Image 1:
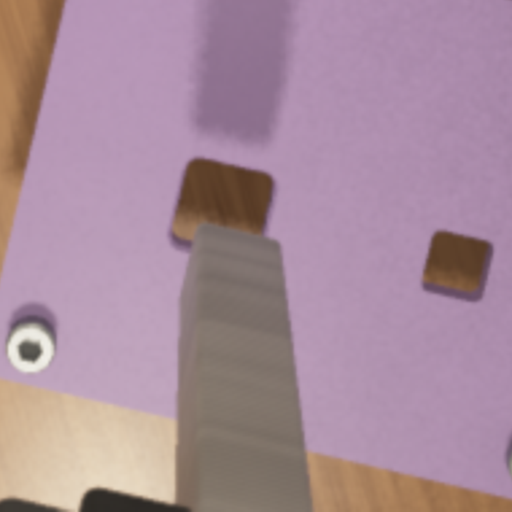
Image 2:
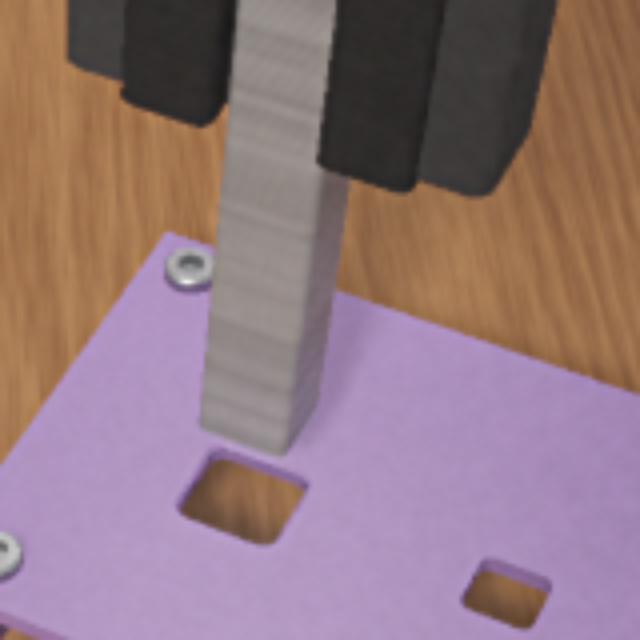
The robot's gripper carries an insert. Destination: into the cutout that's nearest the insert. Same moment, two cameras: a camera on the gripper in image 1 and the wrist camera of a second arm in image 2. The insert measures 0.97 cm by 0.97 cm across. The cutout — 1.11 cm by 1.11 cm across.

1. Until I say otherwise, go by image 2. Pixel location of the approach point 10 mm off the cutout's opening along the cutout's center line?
(251, 428)

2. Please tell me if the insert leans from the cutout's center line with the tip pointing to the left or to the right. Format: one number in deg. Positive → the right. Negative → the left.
0

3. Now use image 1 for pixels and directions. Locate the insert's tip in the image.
(230, 272)

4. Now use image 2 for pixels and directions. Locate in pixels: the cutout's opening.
(243, 493)

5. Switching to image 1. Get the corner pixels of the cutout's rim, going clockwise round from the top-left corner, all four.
(189, 156), (277, 177), (256, 265), (168, 244)

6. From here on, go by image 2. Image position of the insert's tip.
(258, 414)

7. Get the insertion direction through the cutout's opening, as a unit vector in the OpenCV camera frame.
[0.01, 0.63, 0.78]

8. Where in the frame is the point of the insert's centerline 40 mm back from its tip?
(295, 103)

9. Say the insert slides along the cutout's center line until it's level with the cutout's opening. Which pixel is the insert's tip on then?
(248, 494)

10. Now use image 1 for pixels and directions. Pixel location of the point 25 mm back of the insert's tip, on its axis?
(238, 447)

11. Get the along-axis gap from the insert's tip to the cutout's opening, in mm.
12 mm

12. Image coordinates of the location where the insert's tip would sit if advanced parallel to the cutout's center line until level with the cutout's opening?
(227, 210)

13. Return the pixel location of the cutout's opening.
(222, 211)

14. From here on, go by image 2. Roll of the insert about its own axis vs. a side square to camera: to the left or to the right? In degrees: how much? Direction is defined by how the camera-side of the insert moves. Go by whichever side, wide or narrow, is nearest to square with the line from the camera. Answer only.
left, 19°

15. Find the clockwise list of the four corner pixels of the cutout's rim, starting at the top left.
(217, 441), (313, 477), (270, 547), (173, 510)

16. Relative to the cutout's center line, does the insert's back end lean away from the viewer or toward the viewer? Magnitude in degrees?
0°
